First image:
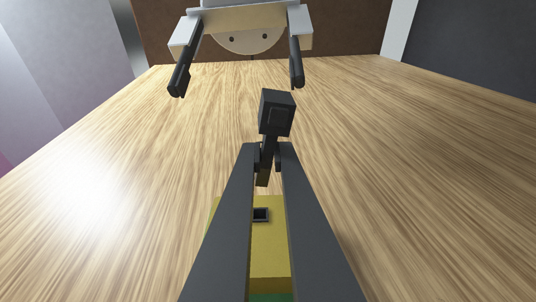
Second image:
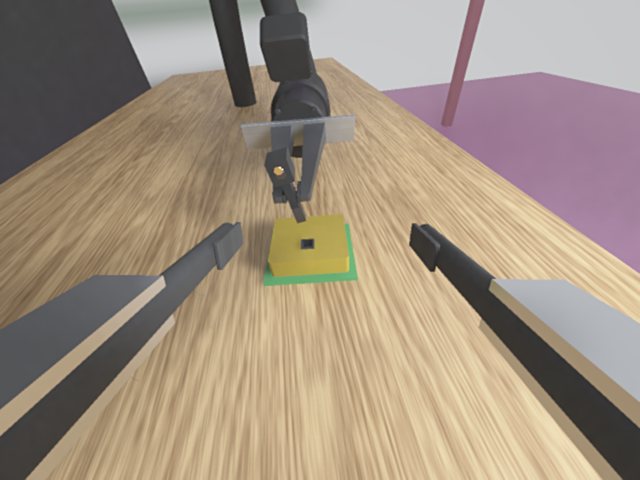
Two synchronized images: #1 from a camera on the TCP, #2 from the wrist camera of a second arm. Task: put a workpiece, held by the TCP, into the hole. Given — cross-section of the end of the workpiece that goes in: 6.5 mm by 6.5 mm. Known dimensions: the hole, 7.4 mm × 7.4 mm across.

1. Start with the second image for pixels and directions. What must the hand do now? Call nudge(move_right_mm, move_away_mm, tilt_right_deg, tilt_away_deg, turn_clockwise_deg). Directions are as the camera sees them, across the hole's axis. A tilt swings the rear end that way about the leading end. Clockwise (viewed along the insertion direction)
nudge(1.6, 0.6, 11, -1, 3)

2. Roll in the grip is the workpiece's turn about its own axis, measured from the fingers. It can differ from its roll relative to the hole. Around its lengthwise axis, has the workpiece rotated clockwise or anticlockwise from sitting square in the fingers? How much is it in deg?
3.0° anticlockwise

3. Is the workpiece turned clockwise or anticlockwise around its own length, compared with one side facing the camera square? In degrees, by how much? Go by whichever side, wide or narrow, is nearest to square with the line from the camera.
Can't tell exactly from this view: somewhere between 21.0° clockwise and 19.0° anticlockwise. I'd look again from closer, or from another side.
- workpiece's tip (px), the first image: (260, 182)
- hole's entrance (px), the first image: (259, 213)
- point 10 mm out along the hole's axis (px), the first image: (259, 201)
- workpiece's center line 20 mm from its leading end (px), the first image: (267, 151)
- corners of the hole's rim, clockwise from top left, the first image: (253, 209), (266, 208), (266, 218), (253, 219)
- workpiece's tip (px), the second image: (301, 219)
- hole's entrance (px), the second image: (307, 243)
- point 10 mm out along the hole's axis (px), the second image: (306, 233)
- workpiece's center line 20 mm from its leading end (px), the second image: (292, 195)
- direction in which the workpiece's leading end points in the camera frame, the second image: [0.26, 0.71, 0.66]
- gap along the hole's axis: 23 mm
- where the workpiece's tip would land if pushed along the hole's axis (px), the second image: (305, 244)
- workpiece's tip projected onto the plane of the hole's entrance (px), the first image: (262, 212)
